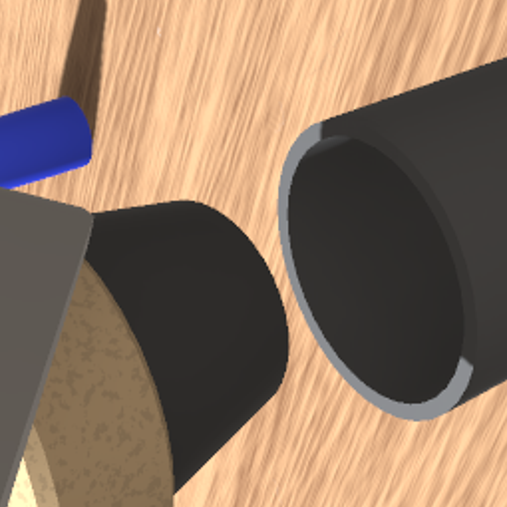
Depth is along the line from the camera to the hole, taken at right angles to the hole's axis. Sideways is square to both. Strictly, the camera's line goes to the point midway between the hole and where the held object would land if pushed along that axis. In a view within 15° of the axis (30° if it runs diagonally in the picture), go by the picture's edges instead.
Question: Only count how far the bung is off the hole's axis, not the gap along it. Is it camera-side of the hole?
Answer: No.
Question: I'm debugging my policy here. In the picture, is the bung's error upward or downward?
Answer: Upward
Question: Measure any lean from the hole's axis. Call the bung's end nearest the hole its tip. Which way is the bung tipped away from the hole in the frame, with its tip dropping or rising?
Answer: rising
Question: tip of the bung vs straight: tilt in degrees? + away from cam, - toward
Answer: +9°
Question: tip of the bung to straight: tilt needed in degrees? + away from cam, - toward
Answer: -9°
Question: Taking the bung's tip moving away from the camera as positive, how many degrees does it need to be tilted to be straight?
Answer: -9°
